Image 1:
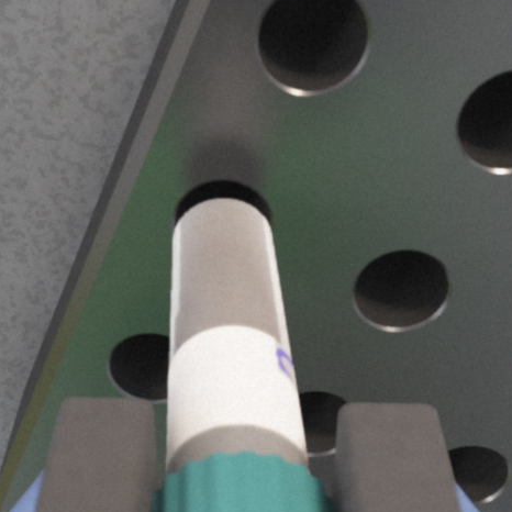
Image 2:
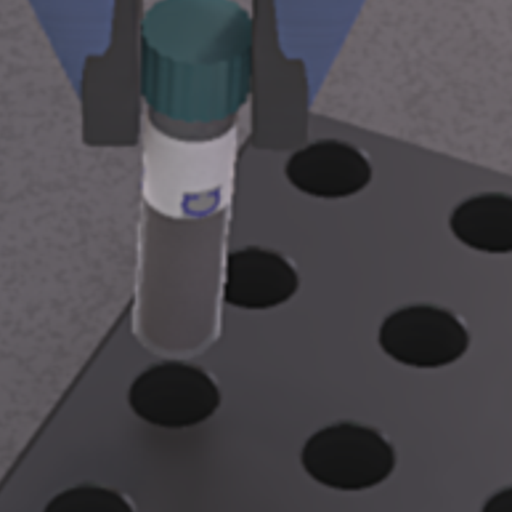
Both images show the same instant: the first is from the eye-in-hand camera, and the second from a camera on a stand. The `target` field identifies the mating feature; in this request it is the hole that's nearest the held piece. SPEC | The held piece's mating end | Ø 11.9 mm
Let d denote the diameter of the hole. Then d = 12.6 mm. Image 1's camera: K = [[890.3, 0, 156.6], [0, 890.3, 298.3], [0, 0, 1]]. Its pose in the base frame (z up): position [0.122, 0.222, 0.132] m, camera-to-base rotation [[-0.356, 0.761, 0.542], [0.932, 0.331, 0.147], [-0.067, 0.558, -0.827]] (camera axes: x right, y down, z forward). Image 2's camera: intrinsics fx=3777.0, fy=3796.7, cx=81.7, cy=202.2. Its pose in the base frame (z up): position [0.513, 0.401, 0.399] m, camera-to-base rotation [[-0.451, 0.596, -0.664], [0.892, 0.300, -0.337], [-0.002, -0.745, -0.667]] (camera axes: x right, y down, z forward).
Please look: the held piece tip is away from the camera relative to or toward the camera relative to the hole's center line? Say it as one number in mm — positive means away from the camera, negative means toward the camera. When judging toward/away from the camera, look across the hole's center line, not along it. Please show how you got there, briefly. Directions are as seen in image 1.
Image 1: leading end at (222, 238), hole at (222, 225)
Image 2: leading end at (176, 332), hole at (173, 393)
Let g be the gap along the axis, d the offset away from image 1's camera, and s the offset to the right in image 1
s ≈ 0.0 mm
In image 1 it looks 1.6 mm out along the axis: 0.49 g + 0.87 d = 1.6
In image 2 it looks 8.4 mm out along the axis: 0.71 g - 0.7 d - 0.03 s = 8.4
Solving: g = 8.8 mm, d = -3.1 mm
So: -3.1
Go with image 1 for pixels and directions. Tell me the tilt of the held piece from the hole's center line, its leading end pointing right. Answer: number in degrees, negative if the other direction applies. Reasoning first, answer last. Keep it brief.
Leading end at (222, 238)
30 mm back along its center line: (232, 401)
If it were straight, that would be at (219, 400)
The difference has a component of 12.7 px right
At about 10.8 px/mm, that's 12.7 / 10.8 = 1.2 mm
Its back end leans asin(1.2 / 30) = 2° that way, so its leading end points left
So: -2
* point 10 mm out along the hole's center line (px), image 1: (221, 265)
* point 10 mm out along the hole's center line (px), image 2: (174, 341)
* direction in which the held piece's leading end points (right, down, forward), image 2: [-0.04, 0.74, 0.67]
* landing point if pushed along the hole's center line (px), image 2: (175, 377)
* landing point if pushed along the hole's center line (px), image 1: (222, 204)
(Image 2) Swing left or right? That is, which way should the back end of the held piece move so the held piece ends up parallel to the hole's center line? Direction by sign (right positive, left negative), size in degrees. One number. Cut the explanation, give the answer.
-2
